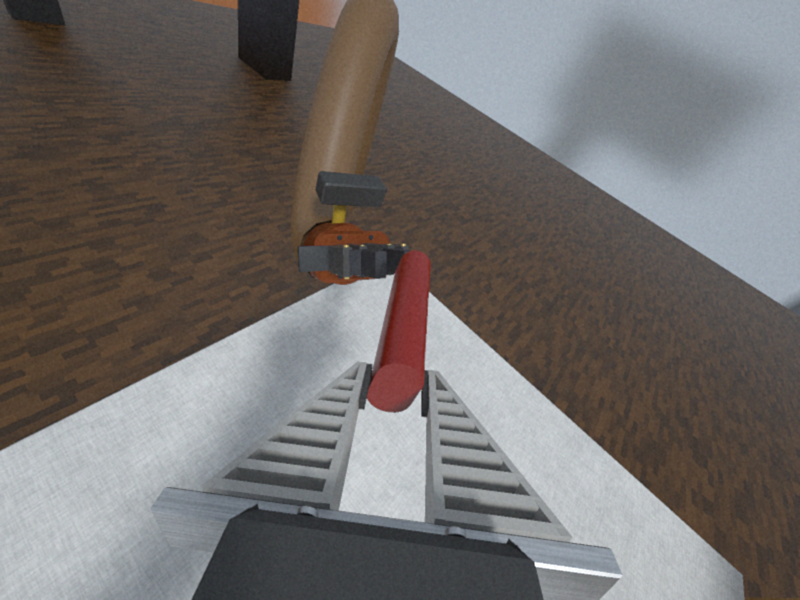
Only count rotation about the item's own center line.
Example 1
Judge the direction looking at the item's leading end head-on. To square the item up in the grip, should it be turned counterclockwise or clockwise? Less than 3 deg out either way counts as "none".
clockwise

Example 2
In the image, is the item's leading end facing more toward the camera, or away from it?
away

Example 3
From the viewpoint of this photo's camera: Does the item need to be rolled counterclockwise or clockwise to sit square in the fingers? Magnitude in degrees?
counterclockwise, 16 deg
